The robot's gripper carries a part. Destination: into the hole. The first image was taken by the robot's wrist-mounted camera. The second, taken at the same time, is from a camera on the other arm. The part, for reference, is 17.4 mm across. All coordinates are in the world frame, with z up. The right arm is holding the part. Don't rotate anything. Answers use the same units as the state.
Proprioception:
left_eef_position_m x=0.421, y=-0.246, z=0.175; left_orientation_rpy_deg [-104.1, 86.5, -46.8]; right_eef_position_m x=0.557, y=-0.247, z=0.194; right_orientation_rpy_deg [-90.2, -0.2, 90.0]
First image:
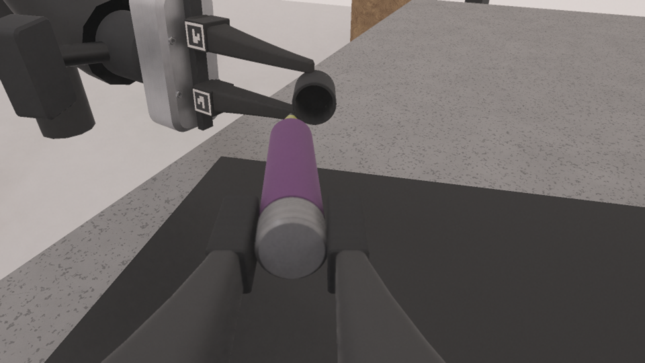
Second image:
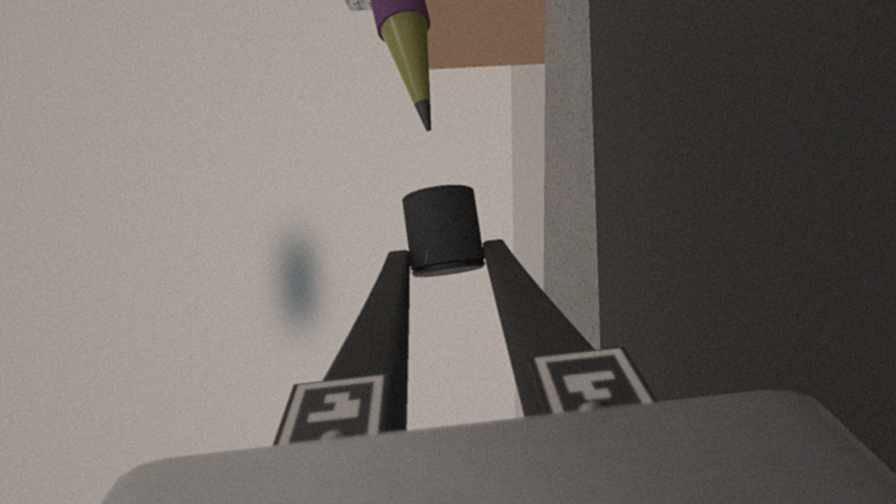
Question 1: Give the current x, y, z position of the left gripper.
x=0.421, y=-0.246, z=0.175

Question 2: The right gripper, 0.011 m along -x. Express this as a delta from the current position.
x=-0.011, y=0.000, z=0.000

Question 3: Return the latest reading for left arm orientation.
[-104.1, 86.5, -46.8]
